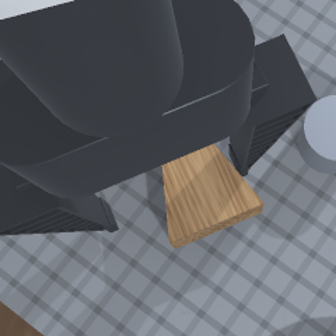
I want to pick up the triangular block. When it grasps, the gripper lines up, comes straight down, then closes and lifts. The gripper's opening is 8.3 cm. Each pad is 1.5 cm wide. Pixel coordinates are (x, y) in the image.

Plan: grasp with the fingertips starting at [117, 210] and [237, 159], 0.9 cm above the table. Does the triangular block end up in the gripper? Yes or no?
Yes
